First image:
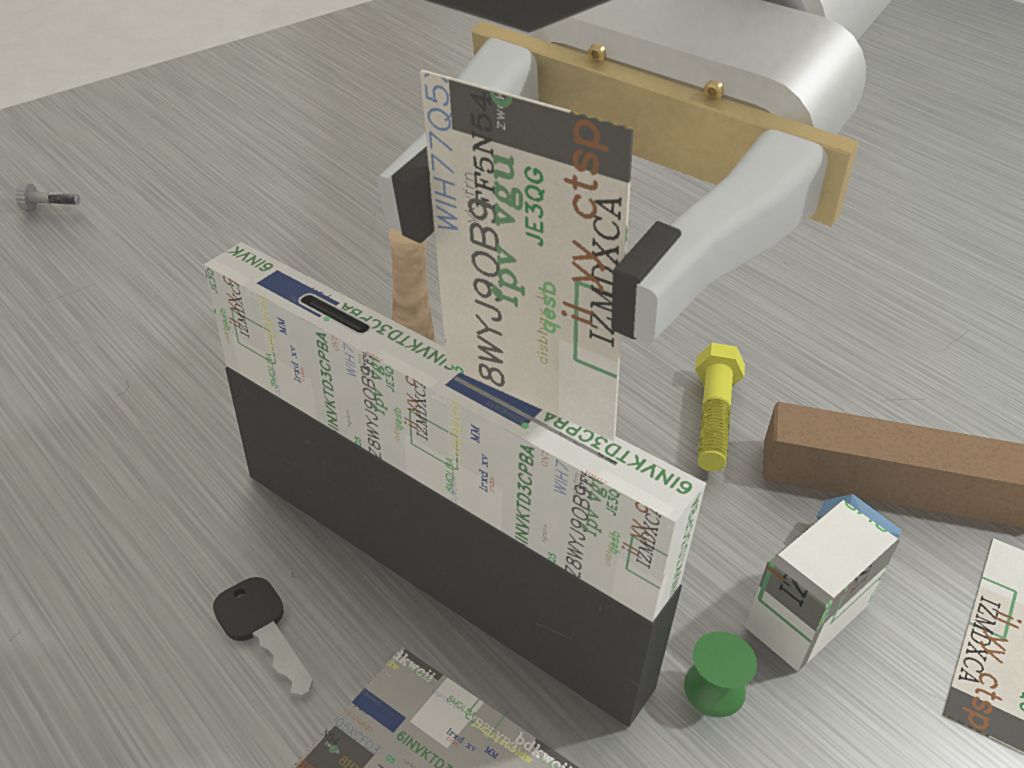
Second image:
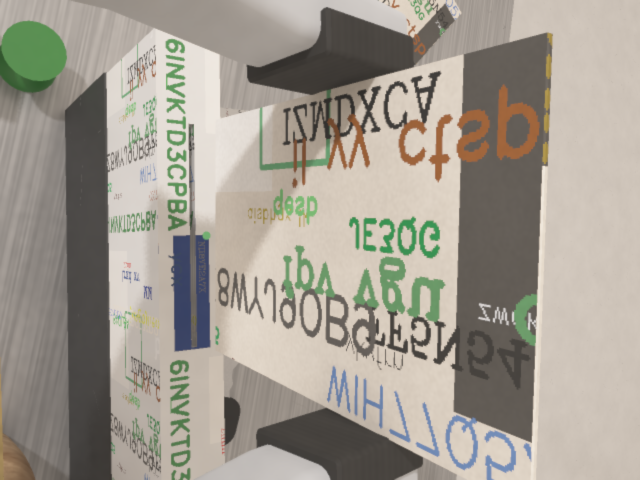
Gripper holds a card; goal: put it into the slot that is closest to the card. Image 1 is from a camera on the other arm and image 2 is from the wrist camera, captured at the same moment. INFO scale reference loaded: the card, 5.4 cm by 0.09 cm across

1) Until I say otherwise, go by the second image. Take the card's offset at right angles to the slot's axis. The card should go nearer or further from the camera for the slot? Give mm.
Nearer, 3 mm.
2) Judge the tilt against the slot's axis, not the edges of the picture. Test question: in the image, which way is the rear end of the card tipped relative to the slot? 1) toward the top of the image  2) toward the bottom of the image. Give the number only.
2
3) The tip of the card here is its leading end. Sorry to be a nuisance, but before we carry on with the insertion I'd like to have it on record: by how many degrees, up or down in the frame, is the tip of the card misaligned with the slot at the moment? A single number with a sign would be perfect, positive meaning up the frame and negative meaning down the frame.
+4°
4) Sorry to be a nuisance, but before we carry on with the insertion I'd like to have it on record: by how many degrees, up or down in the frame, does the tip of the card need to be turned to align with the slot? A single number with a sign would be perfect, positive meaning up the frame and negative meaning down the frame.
-4°
